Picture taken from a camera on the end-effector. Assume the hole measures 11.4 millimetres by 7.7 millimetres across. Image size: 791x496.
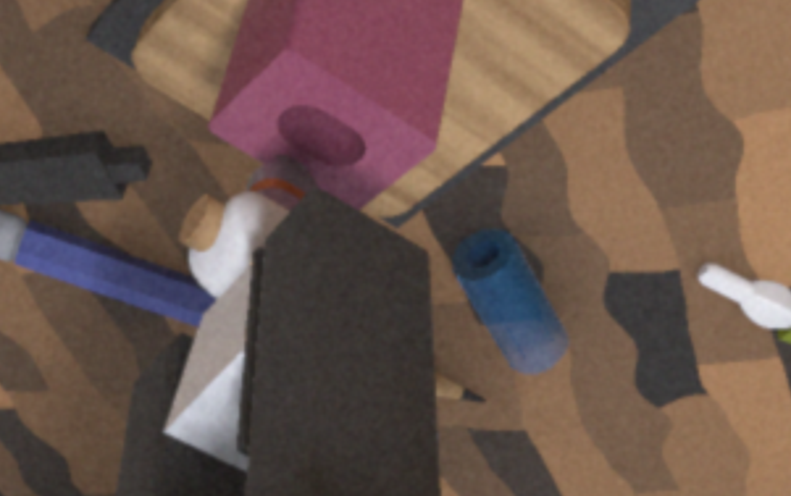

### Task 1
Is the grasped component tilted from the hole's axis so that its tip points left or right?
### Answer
left
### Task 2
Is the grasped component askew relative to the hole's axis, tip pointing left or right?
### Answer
left
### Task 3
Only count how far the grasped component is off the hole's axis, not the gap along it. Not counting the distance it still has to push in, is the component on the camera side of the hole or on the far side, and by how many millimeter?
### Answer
On the far side, 6.3 mm.
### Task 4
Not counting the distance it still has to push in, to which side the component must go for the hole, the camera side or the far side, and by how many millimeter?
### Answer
To the camera side, 6.3 mm.
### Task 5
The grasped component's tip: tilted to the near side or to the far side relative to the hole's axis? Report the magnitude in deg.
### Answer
12.6° to the far side
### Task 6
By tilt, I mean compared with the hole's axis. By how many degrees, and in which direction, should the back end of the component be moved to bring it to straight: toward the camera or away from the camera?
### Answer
12.6°, away from the camera
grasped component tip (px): (288, 168)
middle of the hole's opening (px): (321, 136)
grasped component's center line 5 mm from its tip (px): (287, 193)
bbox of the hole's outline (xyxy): [276, 105, 365, 166]
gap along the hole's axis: 0.5 mm
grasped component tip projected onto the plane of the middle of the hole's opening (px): (289, 164)
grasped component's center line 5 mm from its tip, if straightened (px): (280, 198)
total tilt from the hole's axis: 14.3°
